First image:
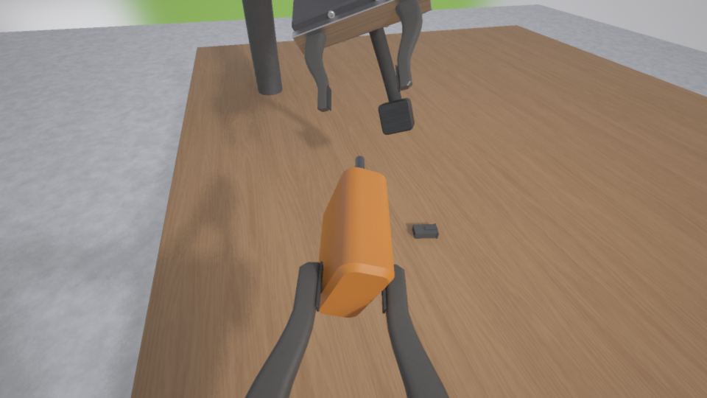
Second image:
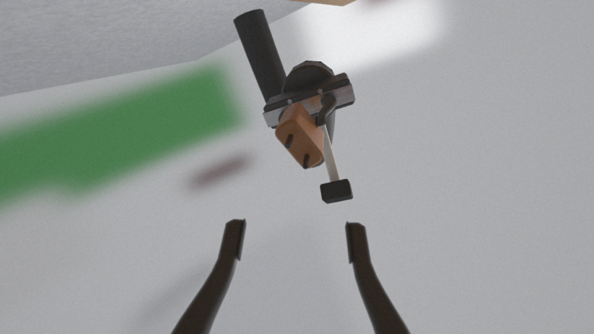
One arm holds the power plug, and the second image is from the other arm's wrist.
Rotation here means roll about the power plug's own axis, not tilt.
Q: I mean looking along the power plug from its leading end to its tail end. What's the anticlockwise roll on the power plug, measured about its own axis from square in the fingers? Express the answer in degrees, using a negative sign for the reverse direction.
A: 19

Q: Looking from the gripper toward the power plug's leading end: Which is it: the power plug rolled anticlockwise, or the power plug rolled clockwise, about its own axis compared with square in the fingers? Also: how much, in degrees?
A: Clockwise, 19 degrees

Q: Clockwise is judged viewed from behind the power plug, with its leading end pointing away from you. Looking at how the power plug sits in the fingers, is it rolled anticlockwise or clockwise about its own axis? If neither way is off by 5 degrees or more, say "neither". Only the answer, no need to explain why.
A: Clockwise

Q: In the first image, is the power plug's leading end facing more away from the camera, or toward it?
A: Away
